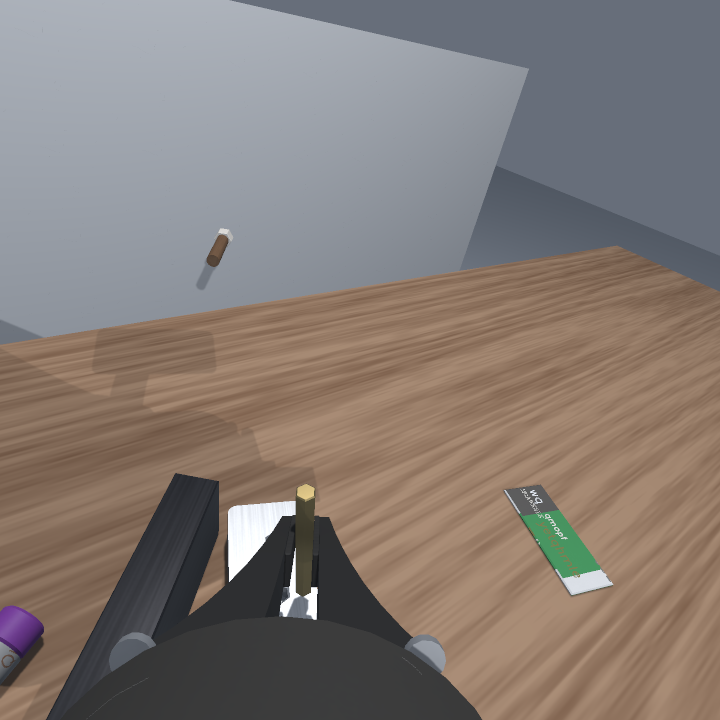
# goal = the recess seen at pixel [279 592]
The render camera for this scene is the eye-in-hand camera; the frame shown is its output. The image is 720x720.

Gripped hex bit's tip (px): [303, 588]
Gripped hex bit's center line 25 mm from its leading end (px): [304, 551]
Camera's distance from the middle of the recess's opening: 19.4 cm
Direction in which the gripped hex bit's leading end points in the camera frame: [-0.08, 0.80, 0.60]
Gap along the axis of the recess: 0.72 cm
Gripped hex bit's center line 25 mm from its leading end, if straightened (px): [311, 551]
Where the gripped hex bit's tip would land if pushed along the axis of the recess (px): [301, 598]
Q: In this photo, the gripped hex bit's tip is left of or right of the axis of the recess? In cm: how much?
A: 0.83 cm right
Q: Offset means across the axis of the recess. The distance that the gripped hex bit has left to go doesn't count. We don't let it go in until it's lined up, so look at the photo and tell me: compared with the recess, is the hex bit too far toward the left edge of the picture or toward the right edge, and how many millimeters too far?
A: Toward the right edge, 8.3 mm
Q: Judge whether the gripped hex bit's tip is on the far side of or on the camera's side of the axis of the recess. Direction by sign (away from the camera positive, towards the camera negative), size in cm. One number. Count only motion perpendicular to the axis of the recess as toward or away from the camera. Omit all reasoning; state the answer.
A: -0.06
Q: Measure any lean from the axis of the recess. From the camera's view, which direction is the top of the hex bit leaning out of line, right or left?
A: Left
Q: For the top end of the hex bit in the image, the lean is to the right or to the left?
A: left
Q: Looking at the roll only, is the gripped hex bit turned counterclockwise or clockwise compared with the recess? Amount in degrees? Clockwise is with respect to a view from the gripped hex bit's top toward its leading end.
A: 12° clockwise
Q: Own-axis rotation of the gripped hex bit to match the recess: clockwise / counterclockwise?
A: Counterclockwise
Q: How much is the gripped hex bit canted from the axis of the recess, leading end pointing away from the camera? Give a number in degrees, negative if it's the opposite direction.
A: 1
